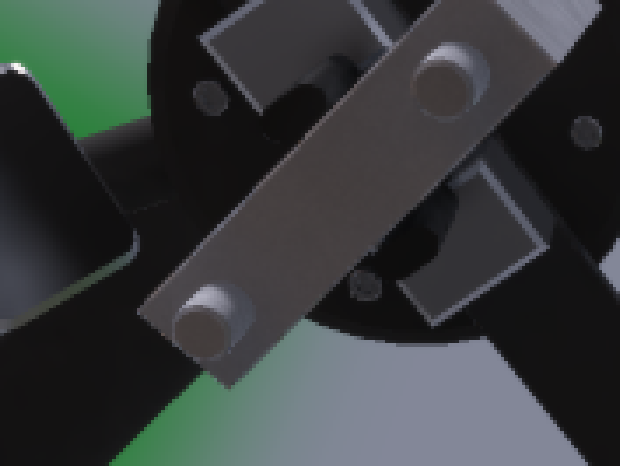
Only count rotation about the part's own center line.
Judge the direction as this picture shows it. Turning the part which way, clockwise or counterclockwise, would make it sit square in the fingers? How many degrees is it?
clockwise, 9.8°

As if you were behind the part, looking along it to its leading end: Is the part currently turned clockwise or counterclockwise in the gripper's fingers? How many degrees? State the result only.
clockwise, 9.8°
